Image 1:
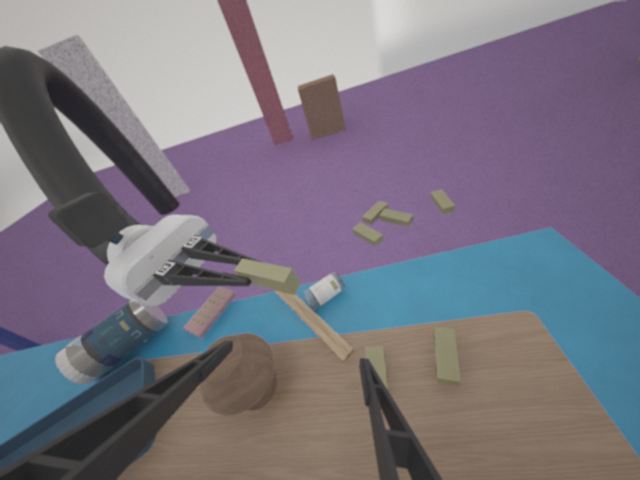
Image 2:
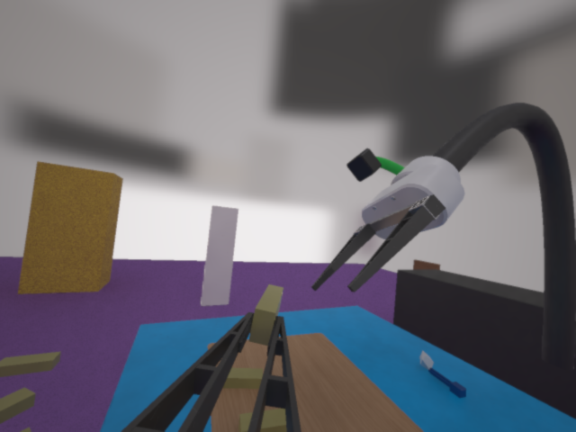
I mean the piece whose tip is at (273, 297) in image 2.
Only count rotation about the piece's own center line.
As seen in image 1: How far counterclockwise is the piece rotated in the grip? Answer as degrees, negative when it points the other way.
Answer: +6

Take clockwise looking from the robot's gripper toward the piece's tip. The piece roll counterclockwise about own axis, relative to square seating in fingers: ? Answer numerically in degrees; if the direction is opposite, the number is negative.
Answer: -6

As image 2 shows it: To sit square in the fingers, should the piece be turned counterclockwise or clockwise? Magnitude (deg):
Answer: 6° counterclockwise

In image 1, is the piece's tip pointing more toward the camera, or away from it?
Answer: toward
